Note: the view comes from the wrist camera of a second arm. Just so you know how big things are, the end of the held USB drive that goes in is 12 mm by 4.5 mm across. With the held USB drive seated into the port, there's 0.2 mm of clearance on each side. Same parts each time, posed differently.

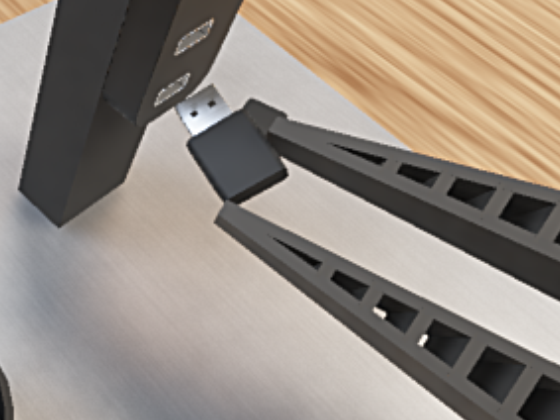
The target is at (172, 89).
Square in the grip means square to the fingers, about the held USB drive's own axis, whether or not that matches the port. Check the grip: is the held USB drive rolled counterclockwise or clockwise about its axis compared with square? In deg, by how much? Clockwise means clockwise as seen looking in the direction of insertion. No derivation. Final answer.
Clockwise, 5 deg

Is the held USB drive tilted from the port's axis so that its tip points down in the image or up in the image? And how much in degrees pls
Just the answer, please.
Up, 15 deg

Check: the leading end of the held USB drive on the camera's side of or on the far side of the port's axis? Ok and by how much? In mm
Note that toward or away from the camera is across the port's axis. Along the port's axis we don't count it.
Camera's side, 2 mm

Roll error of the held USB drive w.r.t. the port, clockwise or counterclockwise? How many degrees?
Counterclockwise, 32 deg

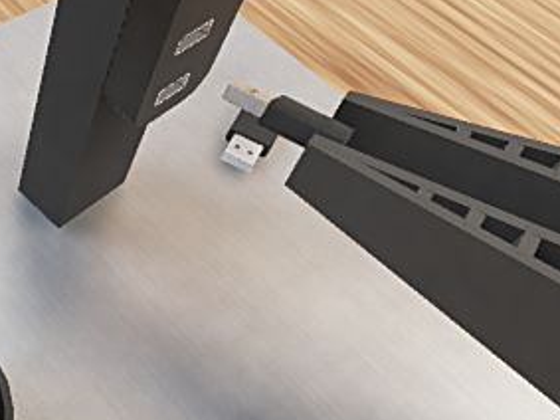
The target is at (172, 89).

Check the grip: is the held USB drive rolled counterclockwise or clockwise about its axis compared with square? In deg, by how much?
Clockwise, 30 deg

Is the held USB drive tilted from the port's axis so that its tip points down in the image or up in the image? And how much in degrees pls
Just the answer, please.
Down, 10 deg

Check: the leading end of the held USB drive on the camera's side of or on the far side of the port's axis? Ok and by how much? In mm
Far side, 5 mm

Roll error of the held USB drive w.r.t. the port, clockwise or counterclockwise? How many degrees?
Clockwise, 30 deg

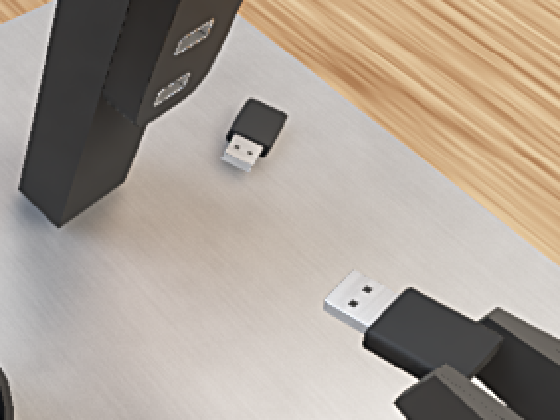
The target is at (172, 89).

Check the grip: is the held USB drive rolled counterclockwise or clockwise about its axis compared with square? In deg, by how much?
Counterclockwise, 11 deg

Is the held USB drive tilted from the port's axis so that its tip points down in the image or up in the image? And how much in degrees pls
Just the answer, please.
Down, 11 deg

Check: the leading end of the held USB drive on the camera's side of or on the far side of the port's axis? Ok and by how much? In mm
Camera's side, 7 mm

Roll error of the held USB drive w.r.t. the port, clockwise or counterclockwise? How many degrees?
Counterclockwise, 12 deg
